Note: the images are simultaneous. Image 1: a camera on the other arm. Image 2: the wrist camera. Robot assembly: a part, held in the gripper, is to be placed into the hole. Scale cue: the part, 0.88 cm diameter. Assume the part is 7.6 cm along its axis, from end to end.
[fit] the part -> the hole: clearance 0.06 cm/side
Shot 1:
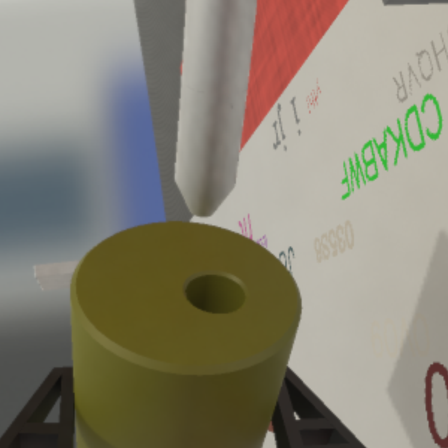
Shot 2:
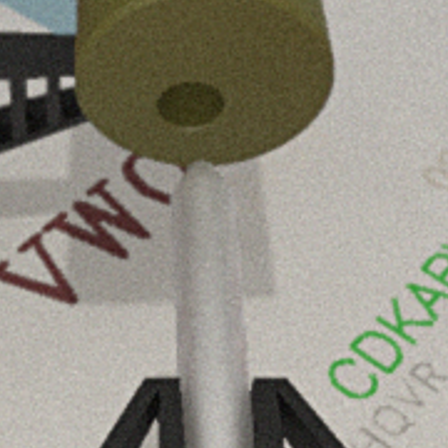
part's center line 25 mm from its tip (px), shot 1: (217, 49)
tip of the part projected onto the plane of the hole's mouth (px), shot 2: (195, 89)
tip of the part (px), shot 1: (201, 210)
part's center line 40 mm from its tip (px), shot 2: (216, 430)
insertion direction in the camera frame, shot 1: [0.00, 0.75, 0.66]
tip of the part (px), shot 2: (200, 169)
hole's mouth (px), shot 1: (215, 291)
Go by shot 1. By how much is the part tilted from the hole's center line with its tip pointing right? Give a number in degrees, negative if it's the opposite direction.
0
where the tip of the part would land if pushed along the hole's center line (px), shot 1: (192, 289)
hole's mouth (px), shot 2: (190, 107)
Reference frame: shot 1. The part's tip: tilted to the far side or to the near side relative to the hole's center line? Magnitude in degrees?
0°
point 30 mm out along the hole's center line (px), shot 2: (201, 272)
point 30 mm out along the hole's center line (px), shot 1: (238, 122)
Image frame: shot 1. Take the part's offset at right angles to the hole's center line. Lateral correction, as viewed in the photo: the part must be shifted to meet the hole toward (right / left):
Right
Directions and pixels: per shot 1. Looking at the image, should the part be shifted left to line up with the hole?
No
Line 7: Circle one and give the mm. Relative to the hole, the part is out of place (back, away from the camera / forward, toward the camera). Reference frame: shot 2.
Forward, toward the camera, 3.7 mm
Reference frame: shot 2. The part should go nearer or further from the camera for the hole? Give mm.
Further, 3.7 mm.
